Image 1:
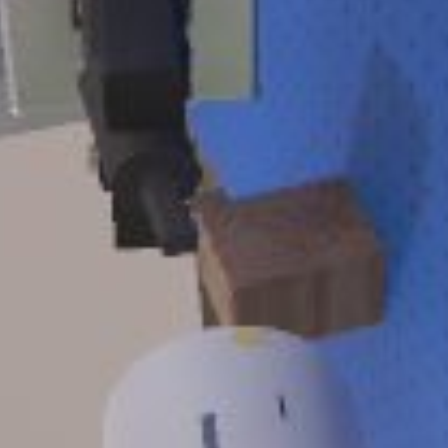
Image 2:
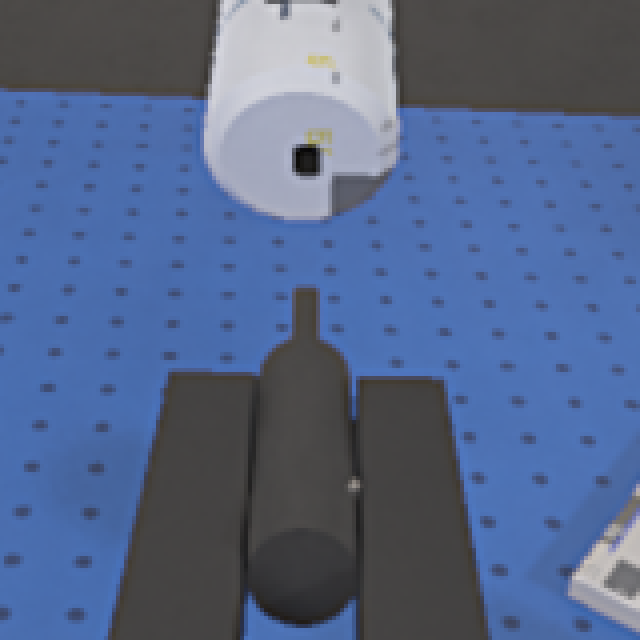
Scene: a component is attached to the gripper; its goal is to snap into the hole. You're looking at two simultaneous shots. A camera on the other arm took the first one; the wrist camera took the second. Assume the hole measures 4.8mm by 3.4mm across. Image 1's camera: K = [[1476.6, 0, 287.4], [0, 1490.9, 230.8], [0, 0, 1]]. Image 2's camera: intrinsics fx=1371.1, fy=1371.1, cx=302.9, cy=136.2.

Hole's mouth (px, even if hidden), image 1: (233, 413)
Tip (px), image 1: (180, 245)
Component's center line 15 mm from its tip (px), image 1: (153, 172)
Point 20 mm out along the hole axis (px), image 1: (215, 283)
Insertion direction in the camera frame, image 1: [0.13, 0.59, -0.80]
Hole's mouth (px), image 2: (307, 161)
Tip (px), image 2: (305, 301)
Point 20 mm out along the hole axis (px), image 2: (303, 274)
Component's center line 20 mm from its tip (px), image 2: (304, 430)
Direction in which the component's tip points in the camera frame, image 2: [0.01, -0.49, 0.87]
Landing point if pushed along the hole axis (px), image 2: (310, 139)
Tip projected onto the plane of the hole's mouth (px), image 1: (199, 418)
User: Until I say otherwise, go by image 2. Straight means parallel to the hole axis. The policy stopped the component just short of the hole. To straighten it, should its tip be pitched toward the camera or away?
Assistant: Its tip should be pitched toward the camera.
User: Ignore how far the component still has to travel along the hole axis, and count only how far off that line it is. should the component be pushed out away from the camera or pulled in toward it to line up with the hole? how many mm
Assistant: pushed out away from the camera, 3.3 mm
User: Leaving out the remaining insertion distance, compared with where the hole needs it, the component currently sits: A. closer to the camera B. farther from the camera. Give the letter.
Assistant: A
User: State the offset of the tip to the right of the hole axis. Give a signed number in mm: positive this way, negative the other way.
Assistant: 0.3
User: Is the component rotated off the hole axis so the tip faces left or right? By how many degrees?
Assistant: Left, 1°
